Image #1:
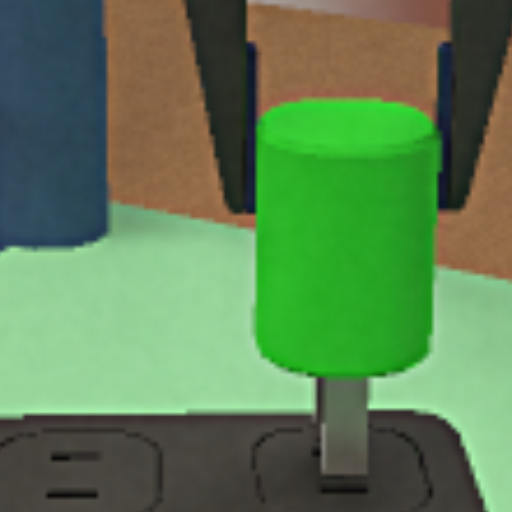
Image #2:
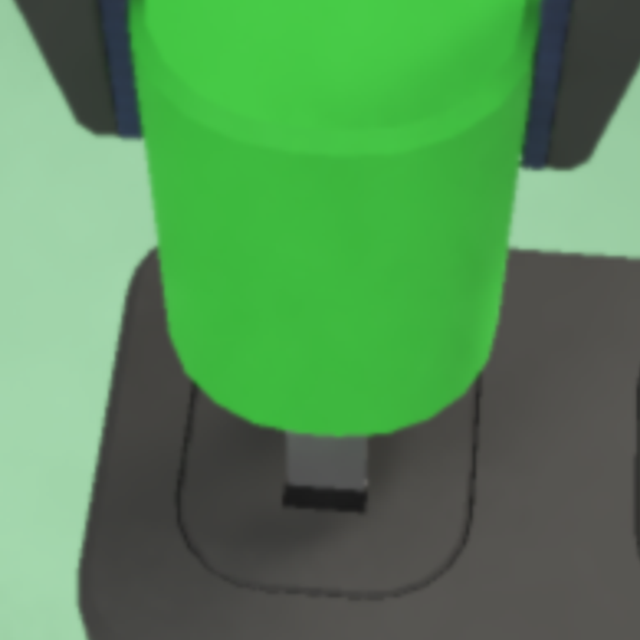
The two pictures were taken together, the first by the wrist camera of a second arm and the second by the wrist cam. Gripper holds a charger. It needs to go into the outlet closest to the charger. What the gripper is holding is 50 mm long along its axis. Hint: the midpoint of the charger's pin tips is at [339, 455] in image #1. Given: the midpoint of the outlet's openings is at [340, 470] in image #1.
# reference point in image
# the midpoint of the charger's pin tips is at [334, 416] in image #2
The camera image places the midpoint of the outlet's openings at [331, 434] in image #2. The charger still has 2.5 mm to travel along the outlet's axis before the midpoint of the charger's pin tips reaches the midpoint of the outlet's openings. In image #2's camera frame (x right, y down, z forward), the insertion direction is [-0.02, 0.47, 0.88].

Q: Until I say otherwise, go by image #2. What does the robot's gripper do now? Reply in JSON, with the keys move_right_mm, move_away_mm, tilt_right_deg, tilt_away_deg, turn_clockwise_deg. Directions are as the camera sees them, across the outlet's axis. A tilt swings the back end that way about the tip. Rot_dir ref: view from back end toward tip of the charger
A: {"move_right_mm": -0.2, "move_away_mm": -0.2, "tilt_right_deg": 0, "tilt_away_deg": 0, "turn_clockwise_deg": 0}
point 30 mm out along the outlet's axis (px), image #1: [345, 275]
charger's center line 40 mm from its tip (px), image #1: [346, 190]
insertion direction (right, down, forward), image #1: [-0.02, 0.92, 0.39]
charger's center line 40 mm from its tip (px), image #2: [336, 87]
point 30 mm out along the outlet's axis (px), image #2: [331, 210]
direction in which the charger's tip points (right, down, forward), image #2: [-0.02, 0.46, 0.89]
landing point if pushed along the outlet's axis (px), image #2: [334, 432]
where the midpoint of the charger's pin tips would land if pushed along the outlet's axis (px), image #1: [339, 471]
